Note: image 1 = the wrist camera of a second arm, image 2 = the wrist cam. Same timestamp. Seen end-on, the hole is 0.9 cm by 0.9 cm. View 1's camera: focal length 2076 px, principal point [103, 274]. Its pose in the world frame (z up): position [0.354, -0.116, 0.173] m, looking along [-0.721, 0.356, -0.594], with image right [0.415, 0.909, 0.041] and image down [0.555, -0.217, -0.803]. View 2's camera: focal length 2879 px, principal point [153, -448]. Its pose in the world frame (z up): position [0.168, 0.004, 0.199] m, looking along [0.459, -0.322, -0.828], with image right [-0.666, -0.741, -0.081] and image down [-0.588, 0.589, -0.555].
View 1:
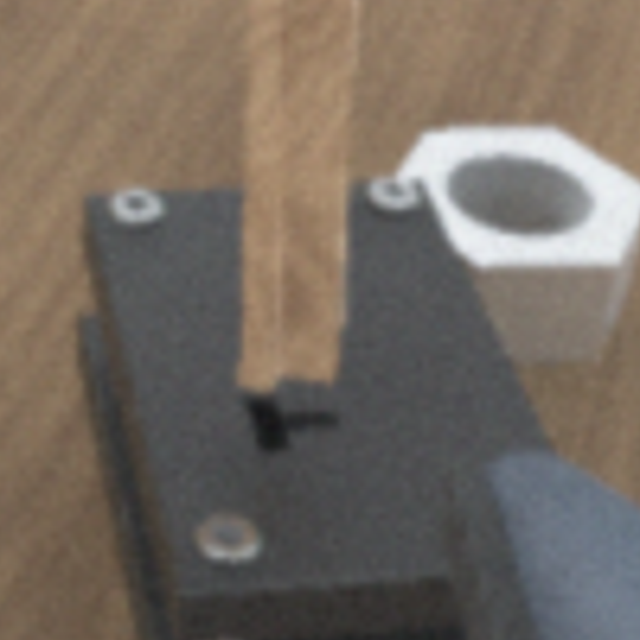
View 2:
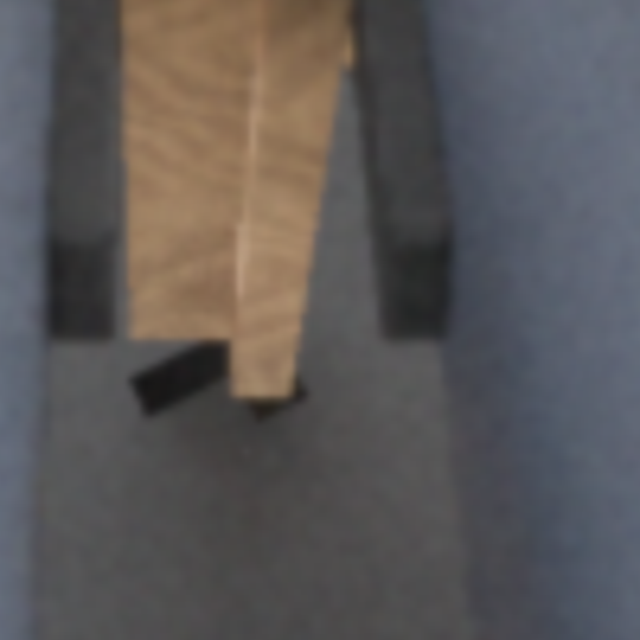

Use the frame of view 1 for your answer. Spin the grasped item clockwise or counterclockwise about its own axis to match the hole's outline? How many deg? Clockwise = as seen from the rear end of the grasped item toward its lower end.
counterclockwise, 26 degrees
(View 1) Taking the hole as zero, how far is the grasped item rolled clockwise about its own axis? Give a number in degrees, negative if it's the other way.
26
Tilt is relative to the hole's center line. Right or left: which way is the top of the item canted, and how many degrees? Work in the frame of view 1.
Left, 4 degrees
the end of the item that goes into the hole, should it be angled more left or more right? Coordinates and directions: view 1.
left
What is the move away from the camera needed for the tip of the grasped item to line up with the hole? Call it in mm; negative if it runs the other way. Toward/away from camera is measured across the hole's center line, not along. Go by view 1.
0
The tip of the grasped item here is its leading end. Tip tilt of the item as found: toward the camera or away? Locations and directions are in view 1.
As found, the tip is tilted 4° toward the camera.
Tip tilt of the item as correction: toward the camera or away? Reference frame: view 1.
As correction, the tip should be tilted 4° away from the camera.
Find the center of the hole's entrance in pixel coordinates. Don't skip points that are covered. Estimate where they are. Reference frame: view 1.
[293, 421]
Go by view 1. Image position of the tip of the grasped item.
[293, 369]
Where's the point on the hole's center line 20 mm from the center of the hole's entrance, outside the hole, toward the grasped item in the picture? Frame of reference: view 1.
[313, 268]
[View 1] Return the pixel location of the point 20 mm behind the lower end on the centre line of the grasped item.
[299, 201]
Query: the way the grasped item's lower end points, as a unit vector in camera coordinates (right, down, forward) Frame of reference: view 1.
[0.02, 0.85, 0.53]
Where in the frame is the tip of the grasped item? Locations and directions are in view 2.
[209, 318]
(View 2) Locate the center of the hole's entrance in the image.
[205, 363]
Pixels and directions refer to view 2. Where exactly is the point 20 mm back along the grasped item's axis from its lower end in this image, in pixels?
[215, 207]
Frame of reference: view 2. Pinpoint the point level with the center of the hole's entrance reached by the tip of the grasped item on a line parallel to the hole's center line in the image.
[216, 358]
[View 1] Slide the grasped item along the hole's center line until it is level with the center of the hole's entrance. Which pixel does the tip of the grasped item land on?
[287, 421]
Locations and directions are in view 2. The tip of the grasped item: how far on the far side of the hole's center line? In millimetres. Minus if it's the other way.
0
